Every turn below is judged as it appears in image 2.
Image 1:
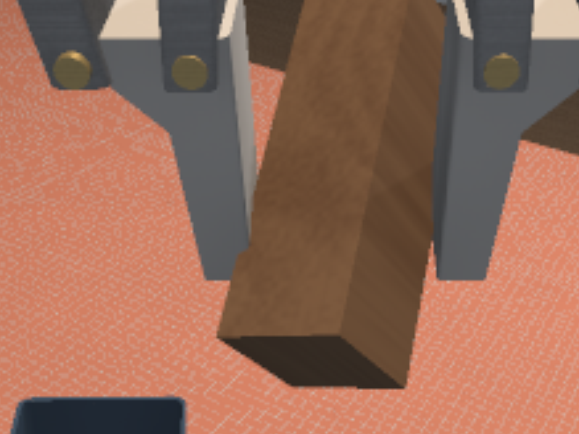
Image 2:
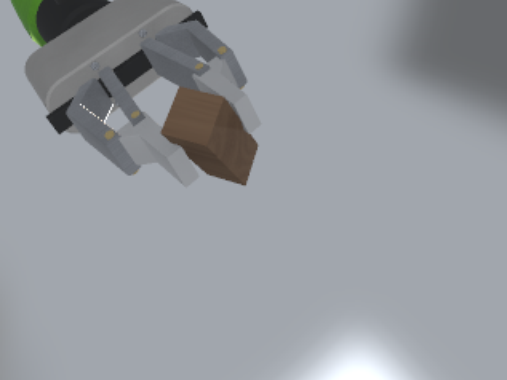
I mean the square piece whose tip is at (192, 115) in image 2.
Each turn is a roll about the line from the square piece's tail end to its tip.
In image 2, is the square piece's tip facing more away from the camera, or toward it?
Toward
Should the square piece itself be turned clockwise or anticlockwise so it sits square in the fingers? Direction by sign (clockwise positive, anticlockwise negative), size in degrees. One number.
+29
